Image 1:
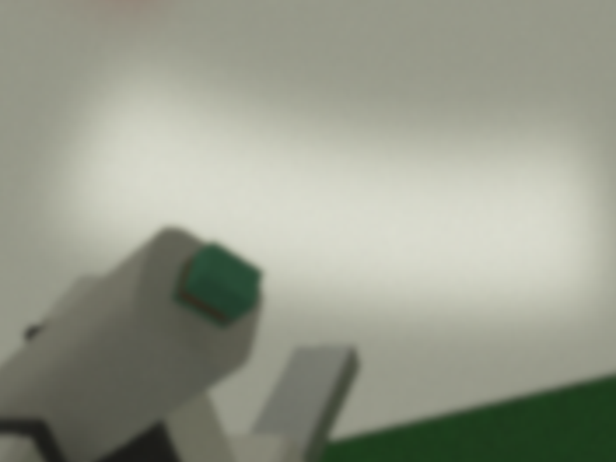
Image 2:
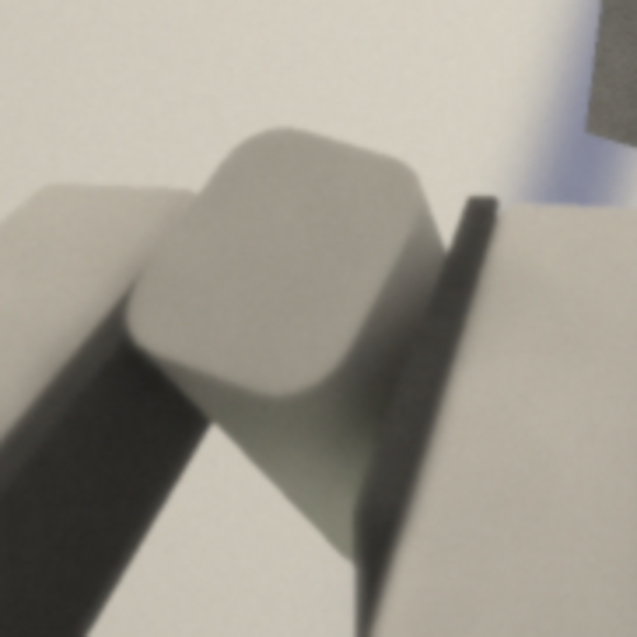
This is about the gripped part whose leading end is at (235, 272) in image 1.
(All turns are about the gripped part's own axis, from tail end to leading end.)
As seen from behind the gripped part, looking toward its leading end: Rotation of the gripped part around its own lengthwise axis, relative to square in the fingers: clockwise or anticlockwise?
clockwise
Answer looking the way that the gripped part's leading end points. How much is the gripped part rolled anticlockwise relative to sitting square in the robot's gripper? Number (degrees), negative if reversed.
-16.6
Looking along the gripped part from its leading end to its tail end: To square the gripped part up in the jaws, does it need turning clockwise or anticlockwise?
clockwise
